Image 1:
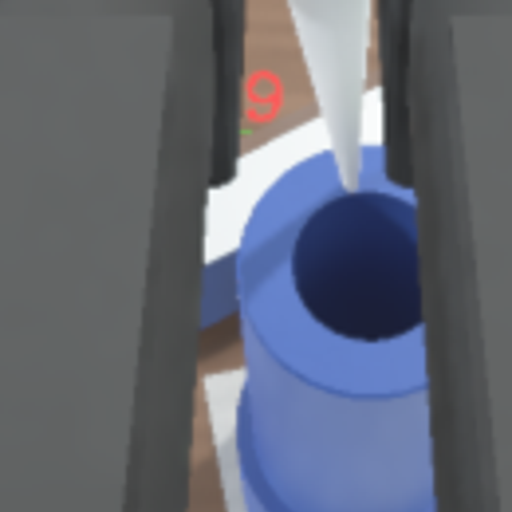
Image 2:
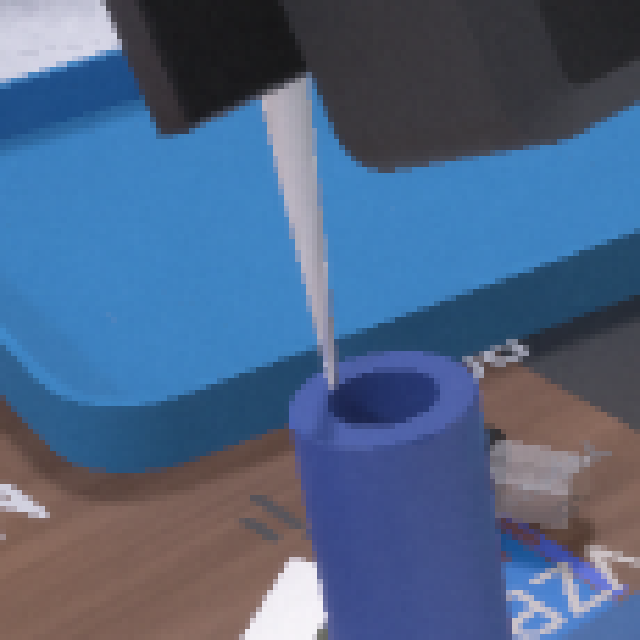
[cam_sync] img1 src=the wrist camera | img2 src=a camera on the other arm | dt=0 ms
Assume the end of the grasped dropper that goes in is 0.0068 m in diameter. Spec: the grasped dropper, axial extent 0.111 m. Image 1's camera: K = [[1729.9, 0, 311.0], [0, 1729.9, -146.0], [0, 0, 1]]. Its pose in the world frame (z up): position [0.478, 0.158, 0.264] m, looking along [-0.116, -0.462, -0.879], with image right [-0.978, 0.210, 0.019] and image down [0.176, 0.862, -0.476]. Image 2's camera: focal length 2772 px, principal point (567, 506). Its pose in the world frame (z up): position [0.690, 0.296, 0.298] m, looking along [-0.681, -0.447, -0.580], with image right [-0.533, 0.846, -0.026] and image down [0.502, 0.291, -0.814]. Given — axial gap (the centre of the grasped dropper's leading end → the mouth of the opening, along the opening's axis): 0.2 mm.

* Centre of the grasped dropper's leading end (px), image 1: (351, 184)
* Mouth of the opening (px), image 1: (369, 264)
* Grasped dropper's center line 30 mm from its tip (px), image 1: (336, 59)
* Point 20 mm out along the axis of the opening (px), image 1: (376, 176)
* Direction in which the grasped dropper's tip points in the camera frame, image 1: [0.06, 0.49, 0.87]
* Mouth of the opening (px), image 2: (383, 397)
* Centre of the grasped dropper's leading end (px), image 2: (334, 383)
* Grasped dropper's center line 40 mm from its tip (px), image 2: (286, 104)
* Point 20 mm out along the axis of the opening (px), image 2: (360, 254)
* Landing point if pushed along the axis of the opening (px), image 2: (334, 385)
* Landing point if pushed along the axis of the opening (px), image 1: (351, 185)

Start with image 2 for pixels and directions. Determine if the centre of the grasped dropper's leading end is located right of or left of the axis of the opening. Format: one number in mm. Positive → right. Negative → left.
-5.8

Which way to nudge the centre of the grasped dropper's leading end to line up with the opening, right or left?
Right

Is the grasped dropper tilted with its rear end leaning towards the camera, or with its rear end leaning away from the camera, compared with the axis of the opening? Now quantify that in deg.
Towards, 5°

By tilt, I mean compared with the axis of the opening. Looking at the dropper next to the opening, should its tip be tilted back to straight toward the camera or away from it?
Its tip should be tilted back toward the camera.

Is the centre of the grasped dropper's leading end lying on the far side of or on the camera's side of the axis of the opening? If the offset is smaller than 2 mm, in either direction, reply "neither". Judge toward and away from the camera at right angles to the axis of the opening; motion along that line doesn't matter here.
Far side

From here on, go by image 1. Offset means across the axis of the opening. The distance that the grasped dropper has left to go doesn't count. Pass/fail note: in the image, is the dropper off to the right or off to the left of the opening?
Off to the left

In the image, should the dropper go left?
No
